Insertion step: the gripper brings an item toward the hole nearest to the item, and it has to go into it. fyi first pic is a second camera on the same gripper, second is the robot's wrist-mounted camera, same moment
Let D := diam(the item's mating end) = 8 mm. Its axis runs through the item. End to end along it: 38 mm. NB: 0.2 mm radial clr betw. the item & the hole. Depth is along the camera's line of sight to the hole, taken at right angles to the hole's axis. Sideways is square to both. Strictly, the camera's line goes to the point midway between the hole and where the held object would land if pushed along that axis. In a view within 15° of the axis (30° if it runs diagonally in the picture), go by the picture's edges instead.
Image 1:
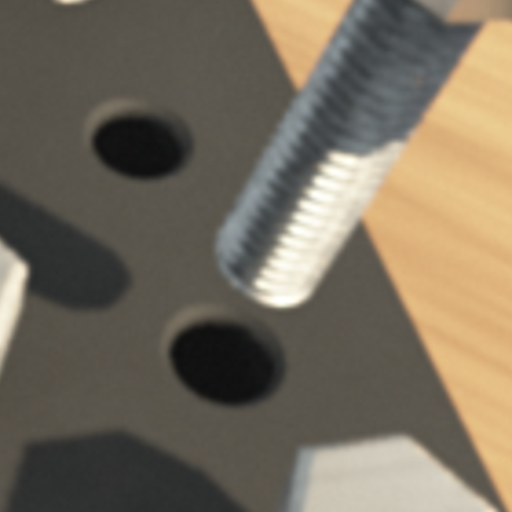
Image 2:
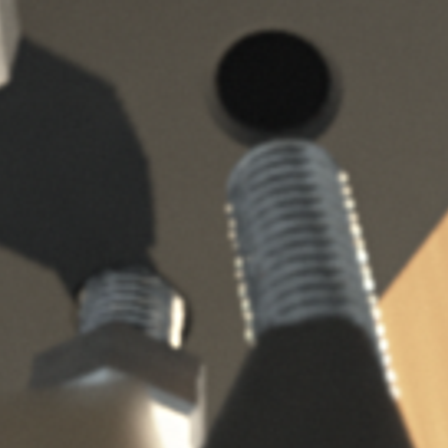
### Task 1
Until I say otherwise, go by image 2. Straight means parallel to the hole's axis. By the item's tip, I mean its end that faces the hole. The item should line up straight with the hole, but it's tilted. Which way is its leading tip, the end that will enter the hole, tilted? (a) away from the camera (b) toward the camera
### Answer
b
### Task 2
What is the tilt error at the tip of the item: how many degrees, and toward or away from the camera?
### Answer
5° toward the camera
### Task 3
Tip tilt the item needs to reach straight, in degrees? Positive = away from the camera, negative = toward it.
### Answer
+5°
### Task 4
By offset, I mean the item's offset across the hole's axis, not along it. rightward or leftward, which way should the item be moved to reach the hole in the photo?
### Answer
leftward
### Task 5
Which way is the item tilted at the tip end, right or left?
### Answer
Left
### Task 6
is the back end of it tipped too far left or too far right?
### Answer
right
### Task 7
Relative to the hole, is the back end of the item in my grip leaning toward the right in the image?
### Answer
Yes
